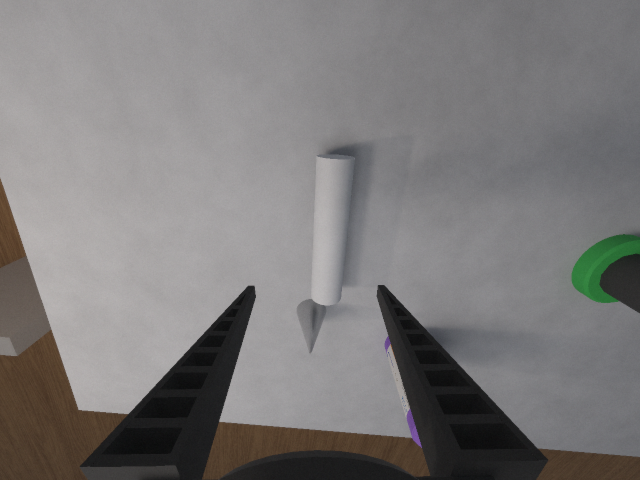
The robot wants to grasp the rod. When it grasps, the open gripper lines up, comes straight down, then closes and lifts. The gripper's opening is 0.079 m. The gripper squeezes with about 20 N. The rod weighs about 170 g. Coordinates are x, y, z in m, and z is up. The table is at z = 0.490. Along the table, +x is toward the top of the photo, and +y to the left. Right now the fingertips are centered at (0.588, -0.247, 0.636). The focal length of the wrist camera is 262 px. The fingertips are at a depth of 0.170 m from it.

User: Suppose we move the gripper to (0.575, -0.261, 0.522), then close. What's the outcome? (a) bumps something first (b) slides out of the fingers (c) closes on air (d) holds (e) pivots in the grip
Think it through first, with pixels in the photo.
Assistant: Open fingertips: (292, 237) and (366, 237)
Their height above the table: 0.032 m
Way in: clear.
The fingers overlap it by 0.006 m from their tips.
They meet a corner or a slope.
That's too steep for friction to hold.
Answer: b

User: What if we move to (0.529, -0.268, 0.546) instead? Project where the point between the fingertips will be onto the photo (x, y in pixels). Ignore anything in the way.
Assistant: (336, 286)

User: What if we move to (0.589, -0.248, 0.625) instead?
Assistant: (317, 280)

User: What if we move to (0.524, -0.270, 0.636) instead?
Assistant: (348, 361)

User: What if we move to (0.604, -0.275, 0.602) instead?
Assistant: (353, 245)

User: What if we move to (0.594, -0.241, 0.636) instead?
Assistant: (307, 283)

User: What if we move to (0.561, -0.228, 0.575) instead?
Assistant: (295, 276)

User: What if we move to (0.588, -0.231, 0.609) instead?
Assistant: (295, 269)

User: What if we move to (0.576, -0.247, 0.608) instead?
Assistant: (316, 281)
